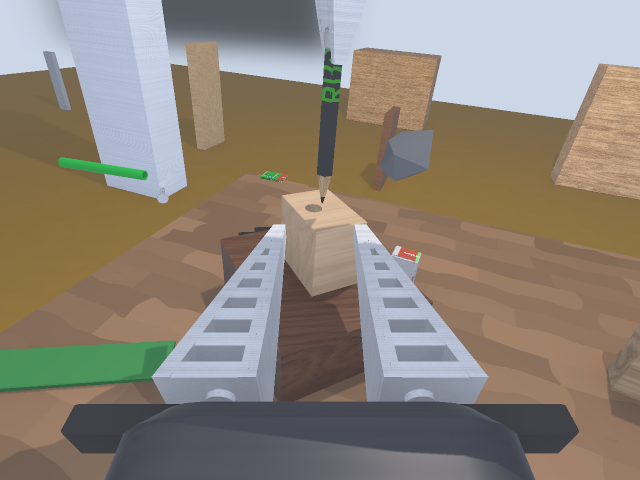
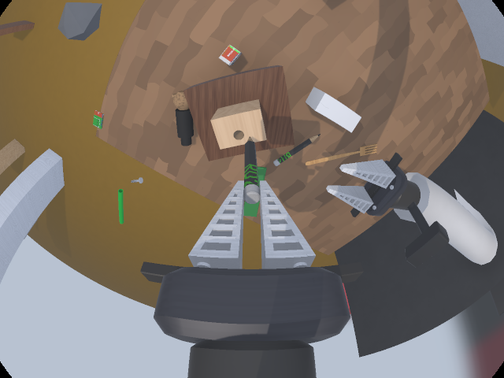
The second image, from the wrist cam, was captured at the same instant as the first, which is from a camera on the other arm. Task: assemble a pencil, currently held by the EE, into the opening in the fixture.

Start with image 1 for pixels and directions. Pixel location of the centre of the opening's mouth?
(313, 208)
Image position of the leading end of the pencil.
(322, 203)
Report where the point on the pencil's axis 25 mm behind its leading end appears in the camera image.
(325, 164)
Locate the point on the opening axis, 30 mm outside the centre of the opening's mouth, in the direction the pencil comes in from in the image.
(316, 163)
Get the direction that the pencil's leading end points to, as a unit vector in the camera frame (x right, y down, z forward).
[-0.07, 0.83, 0.56]
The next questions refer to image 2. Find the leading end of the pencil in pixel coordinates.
(249, 136)
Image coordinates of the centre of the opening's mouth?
(238, 135)
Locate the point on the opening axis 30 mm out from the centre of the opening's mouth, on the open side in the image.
(236, 147)
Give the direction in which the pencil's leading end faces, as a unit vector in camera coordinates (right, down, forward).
[-0.02, -0.63, 0.77]
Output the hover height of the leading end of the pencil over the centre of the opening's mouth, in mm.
9.4 mm
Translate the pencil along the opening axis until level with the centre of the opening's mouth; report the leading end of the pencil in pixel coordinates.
(249, 133)
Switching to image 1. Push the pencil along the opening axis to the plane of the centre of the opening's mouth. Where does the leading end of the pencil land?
(321, 216)
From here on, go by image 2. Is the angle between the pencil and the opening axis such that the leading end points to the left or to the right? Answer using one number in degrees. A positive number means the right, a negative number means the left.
-1
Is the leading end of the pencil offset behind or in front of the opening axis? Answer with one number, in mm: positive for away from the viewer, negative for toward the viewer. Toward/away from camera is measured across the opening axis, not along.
-3.1
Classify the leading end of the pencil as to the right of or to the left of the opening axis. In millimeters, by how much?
right, 11.6 mm
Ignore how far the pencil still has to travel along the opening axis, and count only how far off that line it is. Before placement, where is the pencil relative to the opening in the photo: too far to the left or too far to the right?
It's too far to the right.
